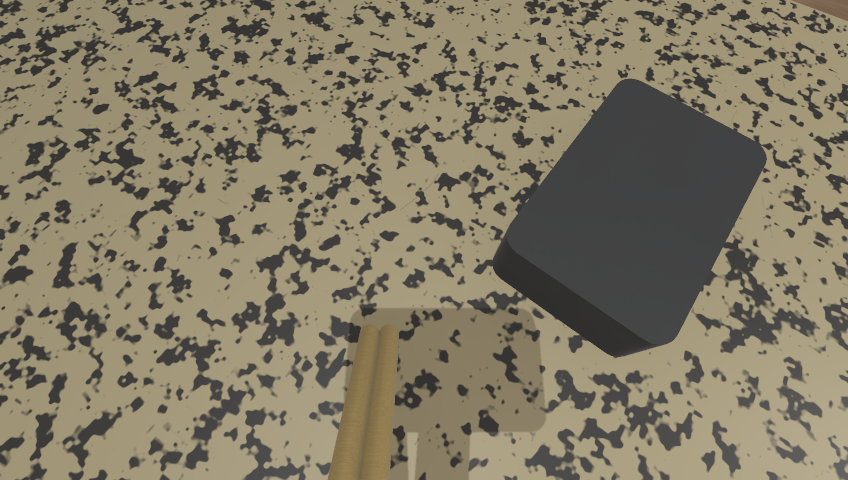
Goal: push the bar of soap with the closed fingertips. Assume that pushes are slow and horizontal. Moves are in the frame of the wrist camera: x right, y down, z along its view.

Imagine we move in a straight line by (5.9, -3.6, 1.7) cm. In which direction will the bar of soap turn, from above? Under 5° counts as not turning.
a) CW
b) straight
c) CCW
a

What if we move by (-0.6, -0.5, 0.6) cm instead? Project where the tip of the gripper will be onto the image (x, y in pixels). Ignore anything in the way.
(363, 311)

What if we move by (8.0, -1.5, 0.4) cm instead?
(655, 280)
